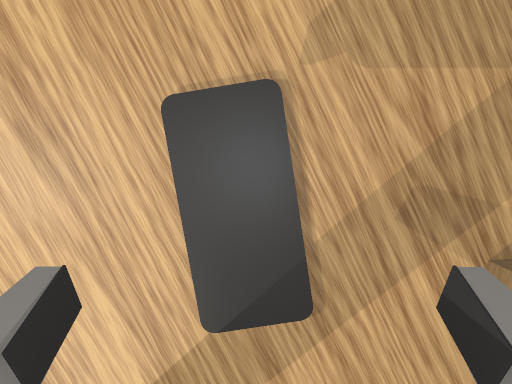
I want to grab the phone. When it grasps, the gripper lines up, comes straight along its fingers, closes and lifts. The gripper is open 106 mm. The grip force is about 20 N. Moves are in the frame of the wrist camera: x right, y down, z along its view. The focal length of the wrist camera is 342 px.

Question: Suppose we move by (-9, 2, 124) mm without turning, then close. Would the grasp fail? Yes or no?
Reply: No

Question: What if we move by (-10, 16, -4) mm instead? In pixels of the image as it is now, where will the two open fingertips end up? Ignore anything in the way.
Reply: (29, 348) and (414, 350)

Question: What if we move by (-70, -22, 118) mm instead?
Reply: (61, 200) and (229, 200)

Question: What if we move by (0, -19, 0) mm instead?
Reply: (74, 219) and (443, 219)

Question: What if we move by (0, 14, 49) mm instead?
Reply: (134, 287) and (381, 287)

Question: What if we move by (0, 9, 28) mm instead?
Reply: (115, 288) and (401, 289)

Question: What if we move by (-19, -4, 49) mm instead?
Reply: (90, 246) and (336, 246)

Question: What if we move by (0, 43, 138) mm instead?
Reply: (180, 293) and (333, 293)
